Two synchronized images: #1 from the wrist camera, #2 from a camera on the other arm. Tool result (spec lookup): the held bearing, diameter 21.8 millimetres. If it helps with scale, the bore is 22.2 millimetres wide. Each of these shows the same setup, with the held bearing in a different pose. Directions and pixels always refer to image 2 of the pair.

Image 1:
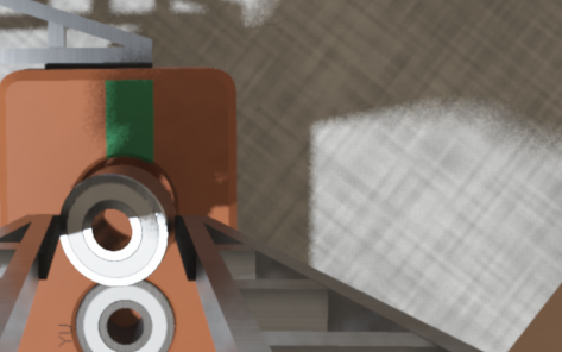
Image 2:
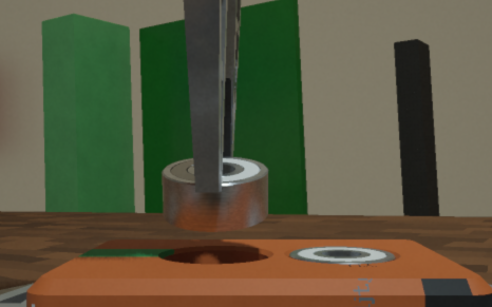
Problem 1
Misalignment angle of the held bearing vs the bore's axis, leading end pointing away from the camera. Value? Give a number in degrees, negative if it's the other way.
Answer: 15
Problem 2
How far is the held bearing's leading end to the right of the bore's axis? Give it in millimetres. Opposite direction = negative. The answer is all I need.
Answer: 0
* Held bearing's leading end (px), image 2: (216, 212)
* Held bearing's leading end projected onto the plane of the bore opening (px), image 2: (215, 254)
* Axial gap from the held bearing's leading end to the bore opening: 9 mm

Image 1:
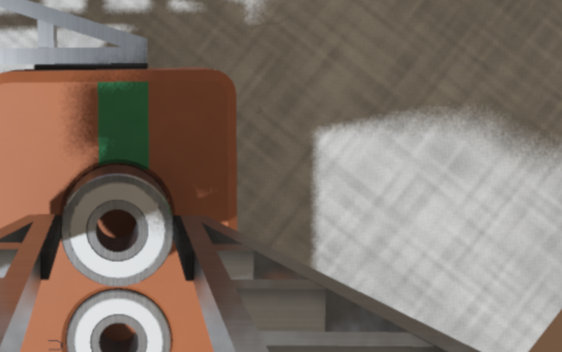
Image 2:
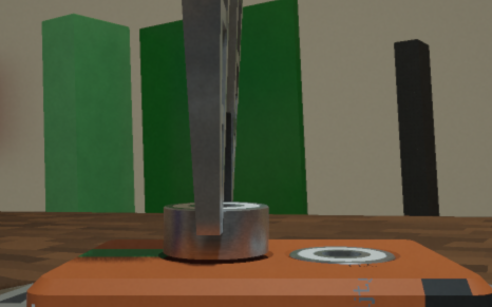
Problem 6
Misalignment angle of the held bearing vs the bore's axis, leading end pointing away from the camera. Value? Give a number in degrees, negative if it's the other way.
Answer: 0
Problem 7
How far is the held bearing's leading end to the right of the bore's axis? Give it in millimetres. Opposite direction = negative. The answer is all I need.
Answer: 0
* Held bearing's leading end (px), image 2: (216, 250)
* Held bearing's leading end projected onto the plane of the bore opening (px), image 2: (216, 254)
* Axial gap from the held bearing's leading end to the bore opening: 1 mm

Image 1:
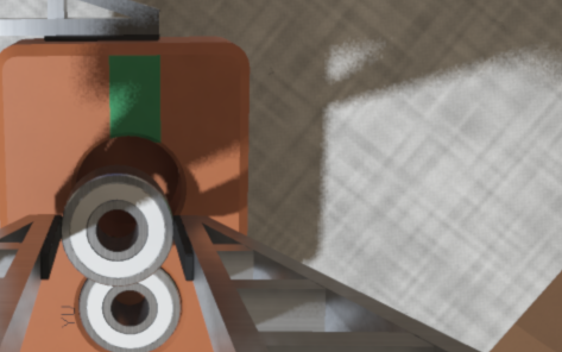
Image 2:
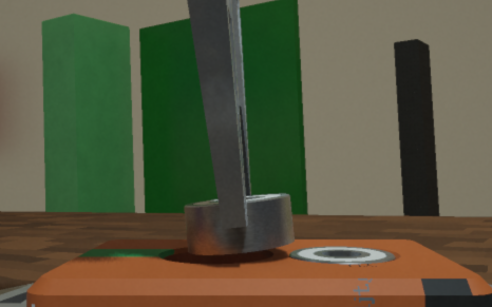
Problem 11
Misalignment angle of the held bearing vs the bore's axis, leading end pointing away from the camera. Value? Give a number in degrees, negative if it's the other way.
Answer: -1
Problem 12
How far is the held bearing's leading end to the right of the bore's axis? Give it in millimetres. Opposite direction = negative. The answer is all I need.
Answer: 5
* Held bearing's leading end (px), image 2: (241, 245)
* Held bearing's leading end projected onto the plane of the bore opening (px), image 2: (241, 255)
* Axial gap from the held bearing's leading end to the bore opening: 2 mm

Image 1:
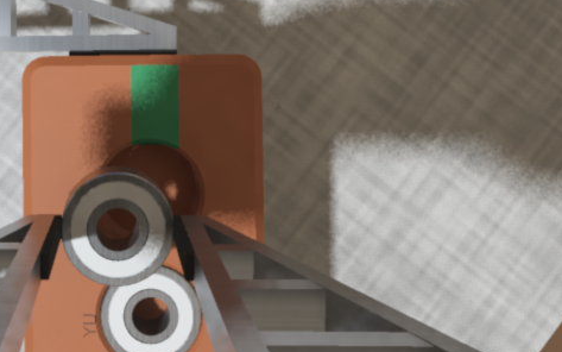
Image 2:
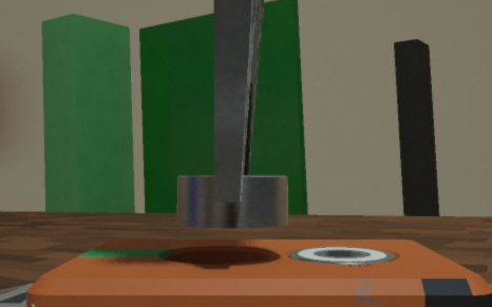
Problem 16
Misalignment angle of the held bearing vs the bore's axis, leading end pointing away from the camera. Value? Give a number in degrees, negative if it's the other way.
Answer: -2
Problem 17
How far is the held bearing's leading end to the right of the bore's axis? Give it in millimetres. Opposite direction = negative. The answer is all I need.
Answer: 3
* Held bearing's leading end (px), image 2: (232, 223)
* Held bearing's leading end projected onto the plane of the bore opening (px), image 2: (232, 259)
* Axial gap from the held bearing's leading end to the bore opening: 7 mm
